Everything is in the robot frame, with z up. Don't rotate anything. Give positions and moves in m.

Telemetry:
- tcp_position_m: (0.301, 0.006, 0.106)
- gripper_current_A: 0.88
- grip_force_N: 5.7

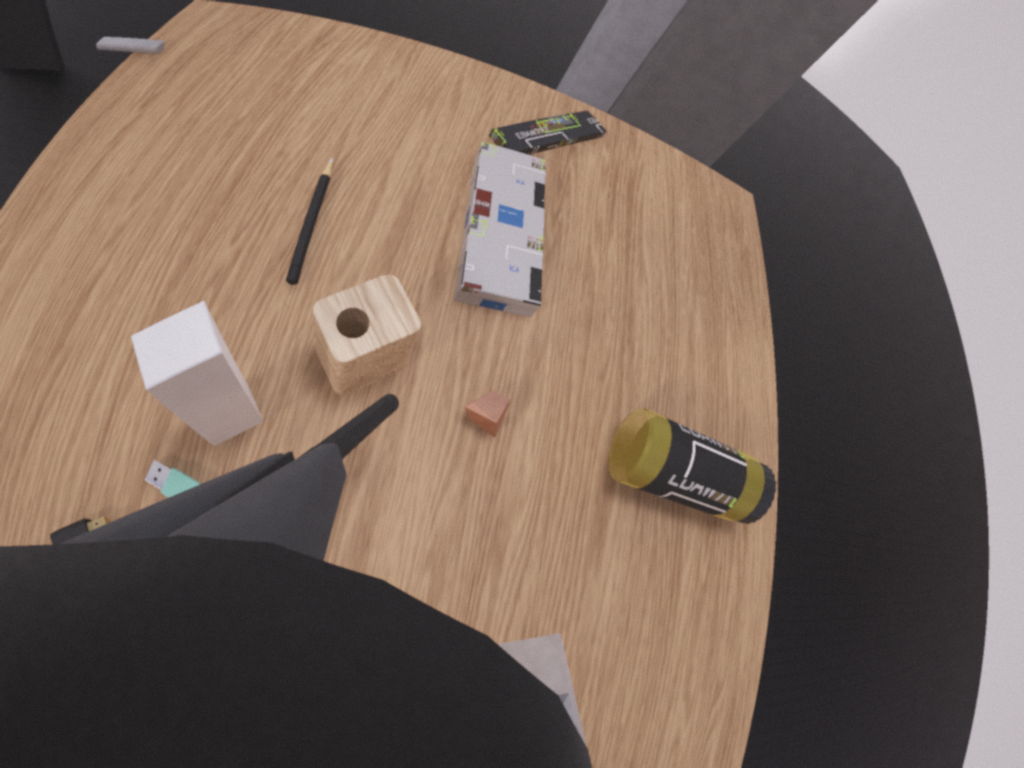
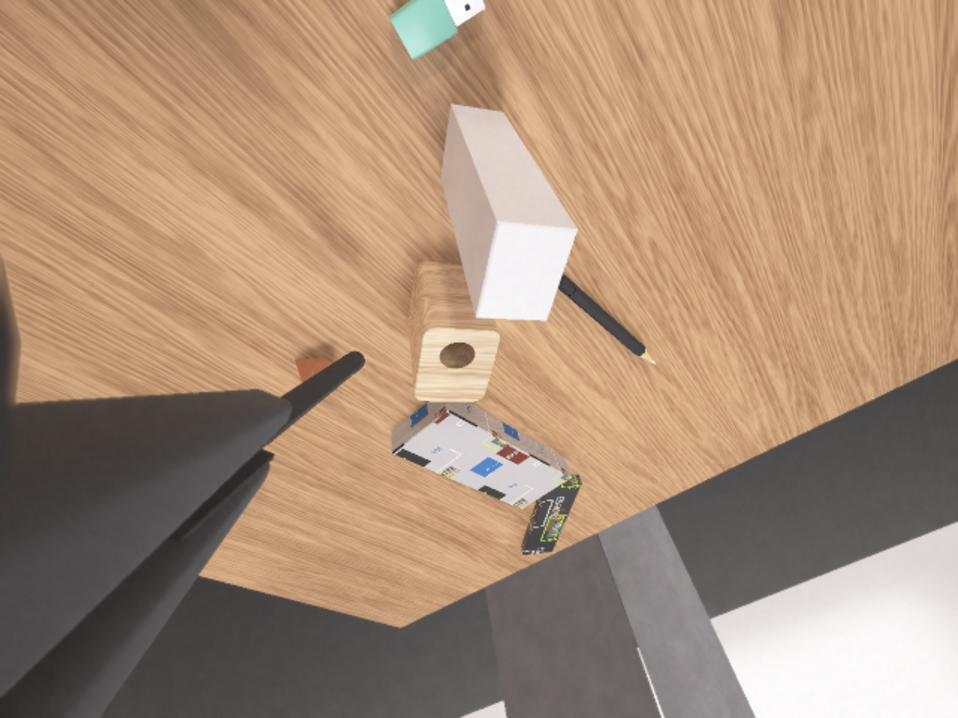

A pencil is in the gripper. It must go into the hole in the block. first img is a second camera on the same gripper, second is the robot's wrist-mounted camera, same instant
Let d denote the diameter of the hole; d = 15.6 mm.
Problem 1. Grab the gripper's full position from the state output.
(0.301, 0.006, 0.106)

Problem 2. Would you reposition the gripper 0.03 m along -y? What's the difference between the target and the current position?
(0.000, -0.030, 0.000)

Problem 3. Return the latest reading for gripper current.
0.88 A
